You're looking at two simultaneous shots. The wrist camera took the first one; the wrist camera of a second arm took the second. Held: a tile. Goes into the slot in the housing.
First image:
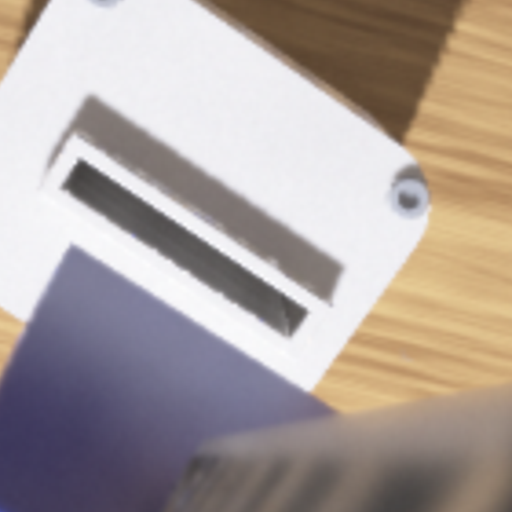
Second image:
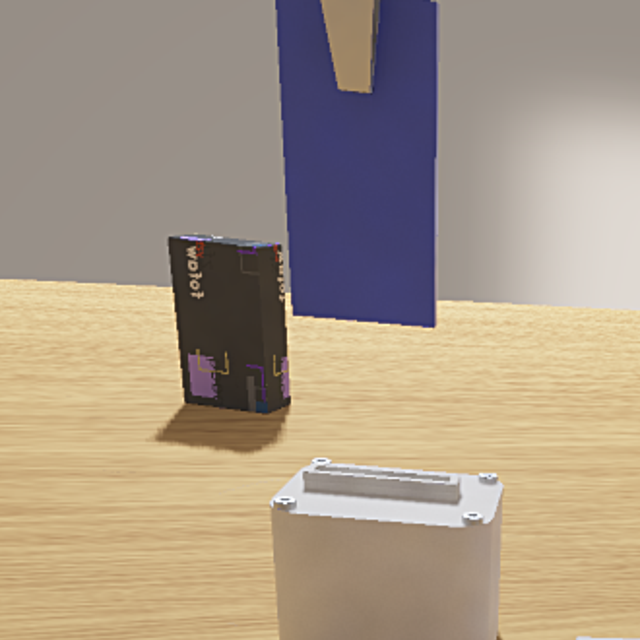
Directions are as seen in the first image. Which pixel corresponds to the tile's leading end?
x=205, y=349
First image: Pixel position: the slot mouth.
x=186, y=249
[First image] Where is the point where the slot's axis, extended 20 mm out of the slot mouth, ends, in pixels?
x=184, y=277
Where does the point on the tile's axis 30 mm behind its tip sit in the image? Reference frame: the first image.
x=200, y=427
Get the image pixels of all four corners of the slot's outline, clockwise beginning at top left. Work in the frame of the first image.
x=79, y=156, x=310, y=311, x=290, y=339, x=59, y=187
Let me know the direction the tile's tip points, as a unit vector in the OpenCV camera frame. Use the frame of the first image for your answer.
[0.02, -0.35, 0.94]
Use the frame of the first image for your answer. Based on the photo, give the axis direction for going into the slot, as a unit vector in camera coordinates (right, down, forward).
[0.01, -0.33, 0.94]
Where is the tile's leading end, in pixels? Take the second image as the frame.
x=365, y=321
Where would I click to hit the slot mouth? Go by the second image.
x=383, y=473
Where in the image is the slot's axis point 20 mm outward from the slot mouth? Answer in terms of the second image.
x=382, y=409
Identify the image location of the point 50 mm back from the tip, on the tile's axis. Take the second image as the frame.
x=361, y=129
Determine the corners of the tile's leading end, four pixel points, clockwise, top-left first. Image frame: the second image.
x=291, y=315, x=296, y=313, x=437, y=326, x=435, y=328
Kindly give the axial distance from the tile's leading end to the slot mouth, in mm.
45 mm
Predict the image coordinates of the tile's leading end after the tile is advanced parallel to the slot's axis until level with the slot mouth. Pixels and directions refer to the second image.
x=369, y=471
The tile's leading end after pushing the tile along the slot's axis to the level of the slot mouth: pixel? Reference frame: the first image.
x=207, y=274
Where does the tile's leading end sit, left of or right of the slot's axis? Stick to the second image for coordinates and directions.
Left
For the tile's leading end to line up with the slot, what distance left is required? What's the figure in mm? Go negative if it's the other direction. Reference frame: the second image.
-4
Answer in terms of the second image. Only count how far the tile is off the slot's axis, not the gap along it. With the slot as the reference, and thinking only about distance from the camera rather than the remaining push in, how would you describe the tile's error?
Further from the camera than the target
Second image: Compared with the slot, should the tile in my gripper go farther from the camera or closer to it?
It should go closer to the camera.
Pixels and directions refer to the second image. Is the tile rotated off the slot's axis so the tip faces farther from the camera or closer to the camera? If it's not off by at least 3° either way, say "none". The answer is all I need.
none
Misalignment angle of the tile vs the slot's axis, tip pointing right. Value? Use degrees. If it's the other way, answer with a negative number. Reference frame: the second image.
0
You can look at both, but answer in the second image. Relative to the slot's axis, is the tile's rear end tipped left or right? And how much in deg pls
0°
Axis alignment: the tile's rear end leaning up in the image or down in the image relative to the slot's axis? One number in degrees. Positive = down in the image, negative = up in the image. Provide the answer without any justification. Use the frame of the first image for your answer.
1
